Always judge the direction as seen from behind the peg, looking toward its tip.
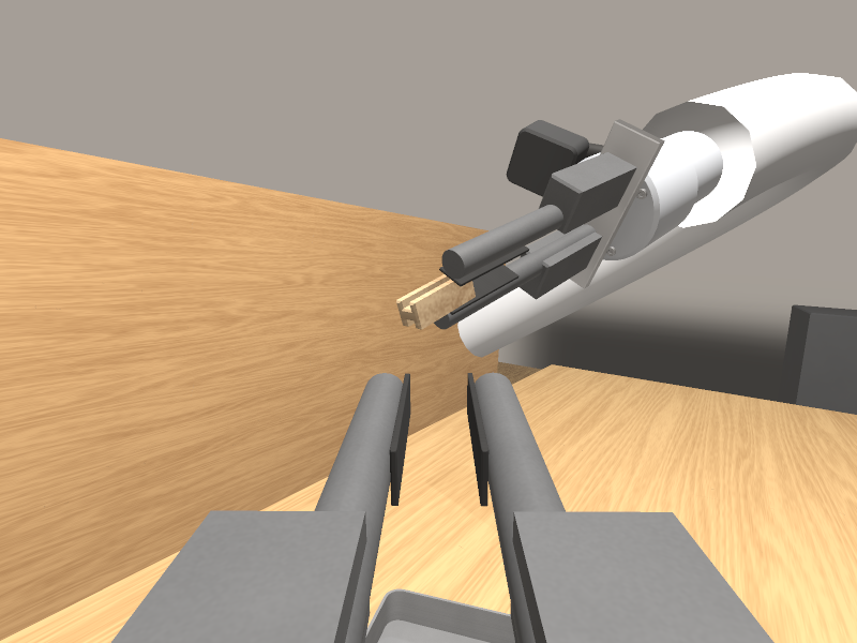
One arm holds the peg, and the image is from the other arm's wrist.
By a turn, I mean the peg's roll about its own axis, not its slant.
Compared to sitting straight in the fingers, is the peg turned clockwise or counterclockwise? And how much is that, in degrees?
31 degrees clockwise

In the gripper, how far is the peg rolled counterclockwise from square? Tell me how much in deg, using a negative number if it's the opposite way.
-31

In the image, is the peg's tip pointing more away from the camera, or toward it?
Toward
